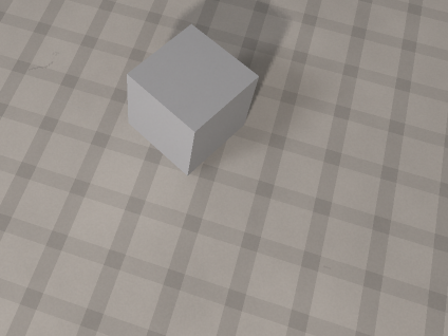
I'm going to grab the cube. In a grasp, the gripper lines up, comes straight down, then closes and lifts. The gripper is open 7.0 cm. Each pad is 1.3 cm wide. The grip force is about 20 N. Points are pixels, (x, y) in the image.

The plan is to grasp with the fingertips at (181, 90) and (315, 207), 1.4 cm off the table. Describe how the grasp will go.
A finger hits the cube on the way in.
